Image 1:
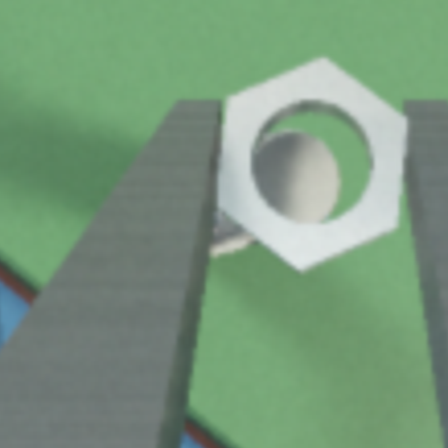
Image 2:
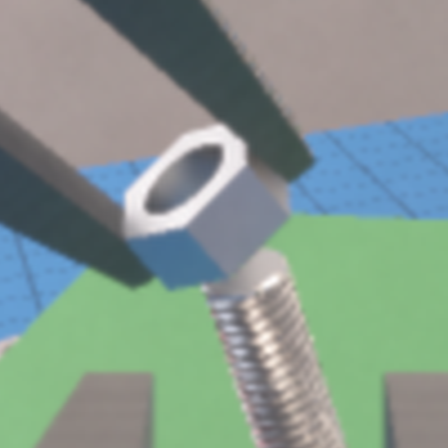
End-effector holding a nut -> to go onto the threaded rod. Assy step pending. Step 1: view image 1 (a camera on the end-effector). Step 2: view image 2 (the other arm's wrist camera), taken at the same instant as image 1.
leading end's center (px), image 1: (311, 171)
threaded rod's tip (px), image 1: (294, 180)
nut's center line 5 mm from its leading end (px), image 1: (311, 165)
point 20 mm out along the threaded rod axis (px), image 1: (373, 153)
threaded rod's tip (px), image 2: (243, 271)
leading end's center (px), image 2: (230, 232)
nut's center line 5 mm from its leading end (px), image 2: (203, 201)
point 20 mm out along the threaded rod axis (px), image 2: (191, 113)
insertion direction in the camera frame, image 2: [0.27, 0.87, 0.41]
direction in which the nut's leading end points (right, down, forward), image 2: [0.58, 0.71, 0.40]
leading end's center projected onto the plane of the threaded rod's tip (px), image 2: (243, 270)
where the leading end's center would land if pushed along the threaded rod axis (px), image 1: (294, 177)
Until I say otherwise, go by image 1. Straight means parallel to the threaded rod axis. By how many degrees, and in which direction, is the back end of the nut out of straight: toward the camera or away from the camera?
19°, toward the camera
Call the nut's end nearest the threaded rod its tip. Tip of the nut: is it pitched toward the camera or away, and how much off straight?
Away, 19°
